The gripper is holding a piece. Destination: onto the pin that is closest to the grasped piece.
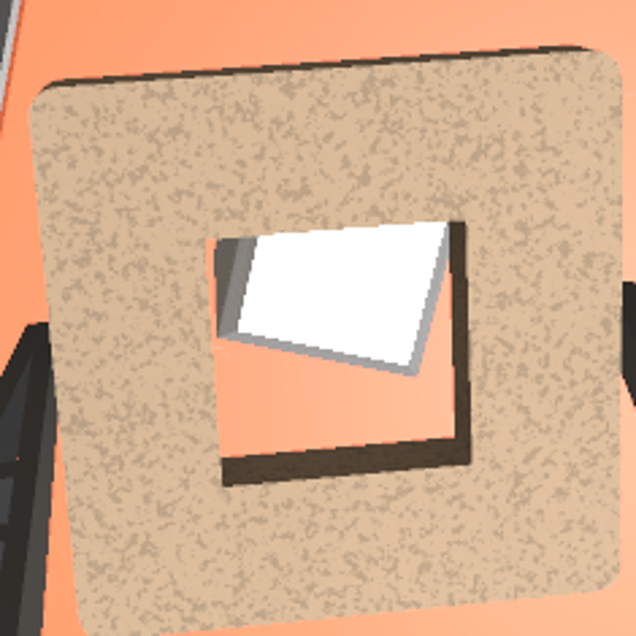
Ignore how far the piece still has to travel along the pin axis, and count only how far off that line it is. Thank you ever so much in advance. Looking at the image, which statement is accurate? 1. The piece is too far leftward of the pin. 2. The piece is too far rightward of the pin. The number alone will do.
1
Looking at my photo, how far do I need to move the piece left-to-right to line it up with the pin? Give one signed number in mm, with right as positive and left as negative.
+4.0 mm
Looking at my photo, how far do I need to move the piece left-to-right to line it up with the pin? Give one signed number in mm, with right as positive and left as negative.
+4.0 mm
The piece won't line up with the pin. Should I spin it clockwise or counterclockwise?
Spin it 16° clockwise.
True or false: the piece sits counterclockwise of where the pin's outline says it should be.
True.
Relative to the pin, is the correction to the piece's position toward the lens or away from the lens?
Toward the lens
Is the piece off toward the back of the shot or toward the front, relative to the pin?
Toward the back
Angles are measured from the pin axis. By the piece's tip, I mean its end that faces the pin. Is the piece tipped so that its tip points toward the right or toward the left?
Its tip points toward the left.
